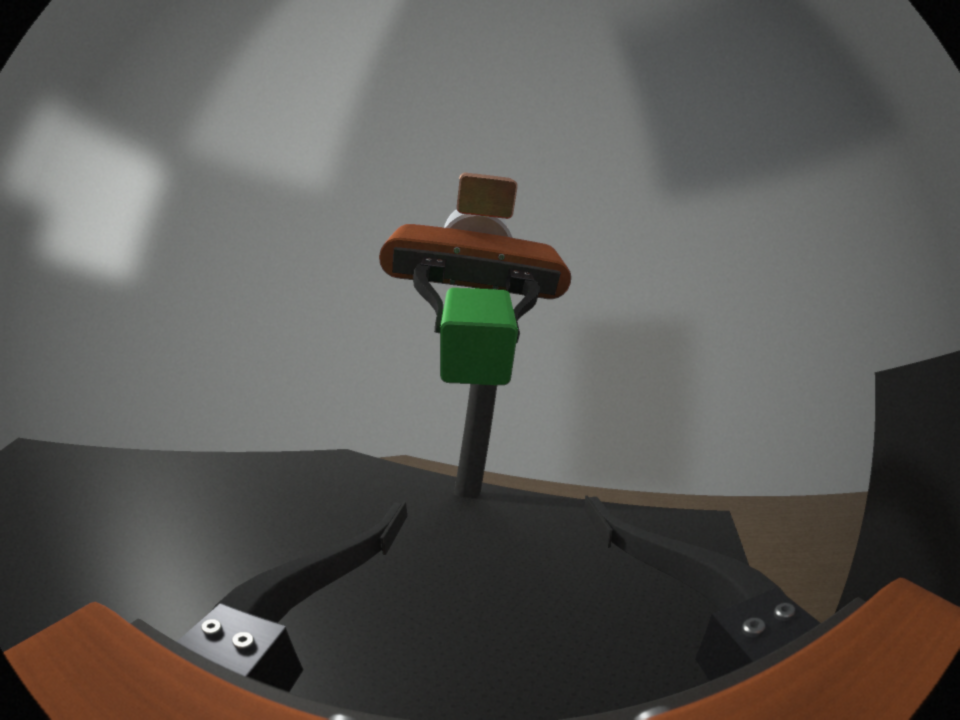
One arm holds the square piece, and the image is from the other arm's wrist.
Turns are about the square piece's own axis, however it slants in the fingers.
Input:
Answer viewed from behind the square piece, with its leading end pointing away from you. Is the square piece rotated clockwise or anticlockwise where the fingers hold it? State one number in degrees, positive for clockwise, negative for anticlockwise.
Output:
5
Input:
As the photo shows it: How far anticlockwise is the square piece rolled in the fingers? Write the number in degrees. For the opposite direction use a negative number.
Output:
5
